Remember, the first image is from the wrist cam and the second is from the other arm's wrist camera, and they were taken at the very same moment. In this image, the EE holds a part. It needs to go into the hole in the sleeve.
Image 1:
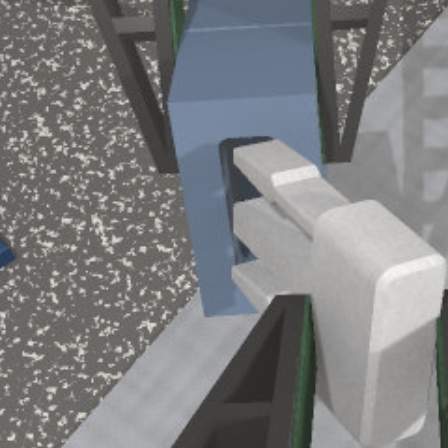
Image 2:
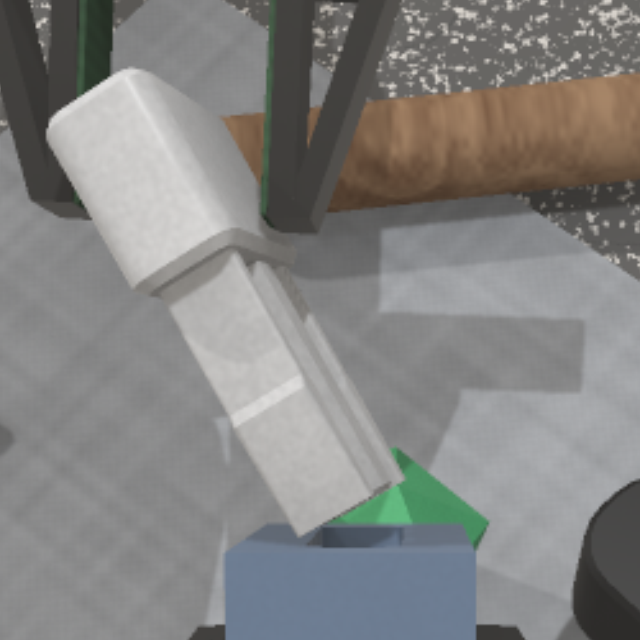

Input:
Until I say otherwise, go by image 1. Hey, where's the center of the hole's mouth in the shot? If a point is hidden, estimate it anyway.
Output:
(256, 212)
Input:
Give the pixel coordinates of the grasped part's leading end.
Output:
(254, 211)
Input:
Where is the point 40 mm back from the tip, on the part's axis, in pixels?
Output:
(402, 356)
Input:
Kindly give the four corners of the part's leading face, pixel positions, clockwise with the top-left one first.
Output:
(233, 148), (279, 138), (274, 268), (231, 280)
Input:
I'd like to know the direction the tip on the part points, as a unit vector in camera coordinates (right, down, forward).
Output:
[-0.56, -0.51, 0.65]
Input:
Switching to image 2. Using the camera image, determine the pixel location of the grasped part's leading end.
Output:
(355, 506)
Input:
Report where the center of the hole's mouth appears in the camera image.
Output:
(358, 536)
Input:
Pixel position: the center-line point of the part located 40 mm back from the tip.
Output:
(142, 129)
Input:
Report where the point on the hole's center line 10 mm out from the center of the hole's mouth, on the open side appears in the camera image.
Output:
(357, 431)
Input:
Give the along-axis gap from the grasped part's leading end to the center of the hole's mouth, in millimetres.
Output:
2.9 mm
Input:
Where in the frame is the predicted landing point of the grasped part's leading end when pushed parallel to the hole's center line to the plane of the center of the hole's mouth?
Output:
(356, 537)
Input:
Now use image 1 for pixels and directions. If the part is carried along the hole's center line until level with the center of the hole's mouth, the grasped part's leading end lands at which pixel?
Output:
(255, 201)
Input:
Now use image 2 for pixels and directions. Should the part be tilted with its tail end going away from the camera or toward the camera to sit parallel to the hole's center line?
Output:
Toward
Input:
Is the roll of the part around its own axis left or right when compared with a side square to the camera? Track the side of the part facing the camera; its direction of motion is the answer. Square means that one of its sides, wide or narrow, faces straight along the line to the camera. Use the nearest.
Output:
Left
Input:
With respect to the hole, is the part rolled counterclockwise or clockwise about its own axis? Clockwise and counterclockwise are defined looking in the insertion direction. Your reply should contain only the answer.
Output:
Clockwise
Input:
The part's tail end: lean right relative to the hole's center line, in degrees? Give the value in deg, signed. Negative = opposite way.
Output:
-29
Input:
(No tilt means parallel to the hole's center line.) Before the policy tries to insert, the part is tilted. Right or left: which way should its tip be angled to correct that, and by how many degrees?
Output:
Left, 29 degrees
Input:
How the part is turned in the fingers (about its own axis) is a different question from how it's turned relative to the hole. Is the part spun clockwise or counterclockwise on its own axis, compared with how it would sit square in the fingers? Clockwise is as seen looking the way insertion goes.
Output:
Clockwise
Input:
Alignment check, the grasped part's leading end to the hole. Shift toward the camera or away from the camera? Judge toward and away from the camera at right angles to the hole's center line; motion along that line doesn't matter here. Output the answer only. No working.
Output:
Away
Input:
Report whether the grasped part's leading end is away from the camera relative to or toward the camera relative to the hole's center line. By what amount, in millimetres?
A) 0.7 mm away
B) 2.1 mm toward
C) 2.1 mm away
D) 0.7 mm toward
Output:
B
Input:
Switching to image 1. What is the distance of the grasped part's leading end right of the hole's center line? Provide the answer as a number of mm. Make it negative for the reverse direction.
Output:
-0.2
